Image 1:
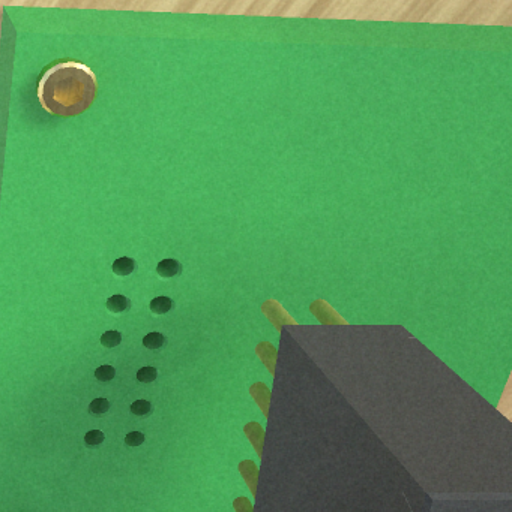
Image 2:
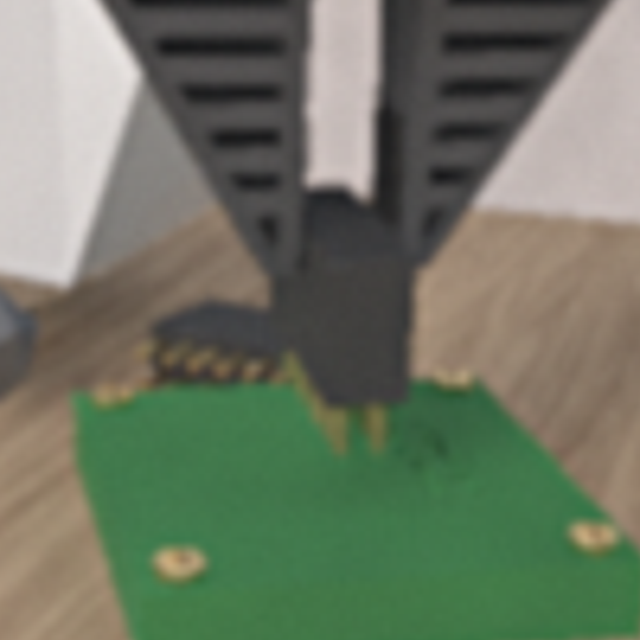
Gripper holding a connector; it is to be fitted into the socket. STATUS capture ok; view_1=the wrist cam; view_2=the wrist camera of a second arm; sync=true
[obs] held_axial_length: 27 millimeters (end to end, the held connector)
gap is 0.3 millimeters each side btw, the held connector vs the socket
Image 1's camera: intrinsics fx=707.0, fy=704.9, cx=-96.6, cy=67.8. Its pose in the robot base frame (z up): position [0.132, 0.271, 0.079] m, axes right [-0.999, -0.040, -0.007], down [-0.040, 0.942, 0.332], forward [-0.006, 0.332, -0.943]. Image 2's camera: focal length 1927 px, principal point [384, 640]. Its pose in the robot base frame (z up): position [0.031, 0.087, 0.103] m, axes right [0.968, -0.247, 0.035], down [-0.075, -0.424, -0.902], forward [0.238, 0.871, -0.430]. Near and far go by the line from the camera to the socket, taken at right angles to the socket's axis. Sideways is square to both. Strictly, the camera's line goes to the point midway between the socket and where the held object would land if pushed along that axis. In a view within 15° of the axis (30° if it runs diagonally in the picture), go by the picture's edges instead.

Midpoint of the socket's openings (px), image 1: [129, 358]
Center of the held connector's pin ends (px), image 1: [278, 409]
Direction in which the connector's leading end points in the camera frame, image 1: [0.00, -0.25, 0.97]
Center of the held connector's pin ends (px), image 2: [333, 410]
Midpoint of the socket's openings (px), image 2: [429, 456]
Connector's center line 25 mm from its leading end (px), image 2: [341, 231]
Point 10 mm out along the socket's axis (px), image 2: [432, 387]
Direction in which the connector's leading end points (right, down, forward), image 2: [-0.05, 0.86, 0.50]
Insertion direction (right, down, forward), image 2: [-0.04, 0.90, 0.43]
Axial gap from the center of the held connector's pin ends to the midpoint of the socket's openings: 7.6 mm
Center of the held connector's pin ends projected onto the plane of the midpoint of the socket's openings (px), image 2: [332, 463]
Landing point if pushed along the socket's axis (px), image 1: [247, 359]

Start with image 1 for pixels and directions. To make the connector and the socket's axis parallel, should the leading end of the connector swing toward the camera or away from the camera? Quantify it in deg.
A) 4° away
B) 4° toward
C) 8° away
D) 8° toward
B

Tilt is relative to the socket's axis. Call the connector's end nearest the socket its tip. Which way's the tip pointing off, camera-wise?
Away from the camera.

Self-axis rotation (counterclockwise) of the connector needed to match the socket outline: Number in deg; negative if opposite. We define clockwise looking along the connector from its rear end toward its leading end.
-2

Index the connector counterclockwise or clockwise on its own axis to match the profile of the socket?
Clockwise

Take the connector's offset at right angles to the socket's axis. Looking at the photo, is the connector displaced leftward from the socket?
No

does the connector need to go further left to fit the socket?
yes

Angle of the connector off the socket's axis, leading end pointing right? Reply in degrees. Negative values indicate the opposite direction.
-3

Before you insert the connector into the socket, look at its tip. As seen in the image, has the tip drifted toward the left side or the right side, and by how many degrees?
The left side, 3 degrees
